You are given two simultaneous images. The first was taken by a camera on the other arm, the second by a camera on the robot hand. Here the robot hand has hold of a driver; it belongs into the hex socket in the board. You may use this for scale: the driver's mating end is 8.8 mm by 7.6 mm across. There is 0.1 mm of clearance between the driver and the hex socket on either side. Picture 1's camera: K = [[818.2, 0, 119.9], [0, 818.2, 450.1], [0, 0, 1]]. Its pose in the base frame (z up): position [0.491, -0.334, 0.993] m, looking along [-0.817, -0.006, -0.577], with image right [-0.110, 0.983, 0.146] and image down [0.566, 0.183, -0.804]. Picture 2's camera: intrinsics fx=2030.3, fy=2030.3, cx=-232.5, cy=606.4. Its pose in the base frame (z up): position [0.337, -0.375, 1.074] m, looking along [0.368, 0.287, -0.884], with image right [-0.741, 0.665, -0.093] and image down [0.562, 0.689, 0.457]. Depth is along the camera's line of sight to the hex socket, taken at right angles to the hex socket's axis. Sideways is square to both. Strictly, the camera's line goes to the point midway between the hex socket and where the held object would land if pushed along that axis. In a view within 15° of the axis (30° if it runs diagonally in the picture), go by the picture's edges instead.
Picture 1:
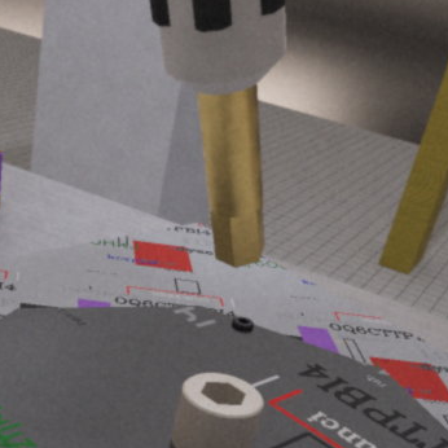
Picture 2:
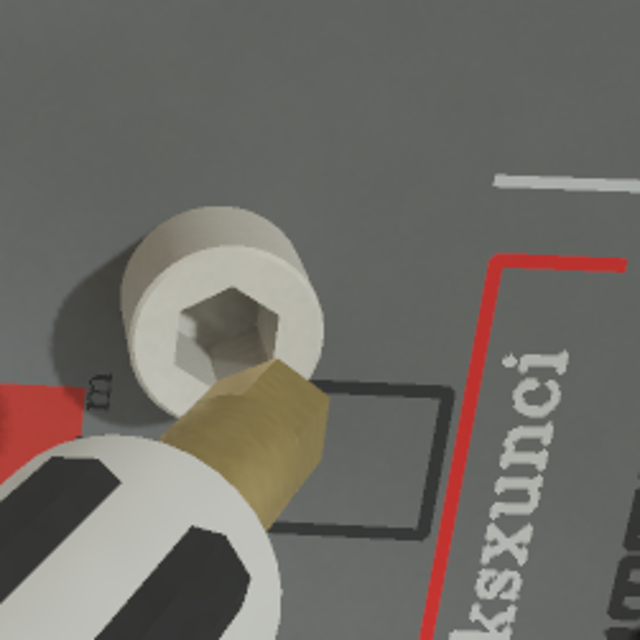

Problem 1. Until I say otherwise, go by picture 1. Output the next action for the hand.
Tilt the driver's back end 15 degrees right and 15 degrees away from the camera, pivoting on its tip. Shift the driver 3.1 mm right and 2.2 mm towards the camera. Then push it straight in.
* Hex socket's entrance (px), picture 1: [223, 393]
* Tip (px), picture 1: [240, 254]
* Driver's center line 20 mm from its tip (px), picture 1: [231, 144]
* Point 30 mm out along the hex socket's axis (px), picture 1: [263, 240]
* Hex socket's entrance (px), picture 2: [226, 340]
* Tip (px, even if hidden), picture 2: [271, 417]
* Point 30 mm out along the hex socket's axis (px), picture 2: [273, 492]
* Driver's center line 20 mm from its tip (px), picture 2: [191, 509]
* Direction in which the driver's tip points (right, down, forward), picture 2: [0.45, -0.35, 0.82]
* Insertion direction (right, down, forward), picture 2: [0.09, -0.46, 0.88]
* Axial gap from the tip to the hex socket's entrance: 25.9 mm
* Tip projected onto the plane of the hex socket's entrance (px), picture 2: [230, 295]
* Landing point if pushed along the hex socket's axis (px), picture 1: [208, 383]

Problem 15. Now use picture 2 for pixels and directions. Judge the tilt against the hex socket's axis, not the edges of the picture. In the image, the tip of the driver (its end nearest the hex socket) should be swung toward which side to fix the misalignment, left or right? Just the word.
left

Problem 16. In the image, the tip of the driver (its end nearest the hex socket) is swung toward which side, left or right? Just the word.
right
